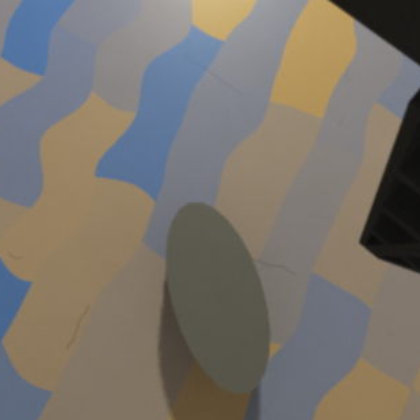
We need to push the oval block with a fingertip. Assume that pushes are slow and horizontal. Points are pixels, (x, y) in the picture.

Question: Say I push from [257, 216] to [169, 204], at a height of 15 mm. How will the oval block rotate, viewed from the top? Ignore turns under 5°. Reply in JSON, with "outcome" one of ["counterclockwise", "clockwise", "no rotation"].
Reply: {"outcome": "counterclockwise"}

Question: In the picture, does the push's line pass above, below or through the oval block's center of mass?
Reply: Above it

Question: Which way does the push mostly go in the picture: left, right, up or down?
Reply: left
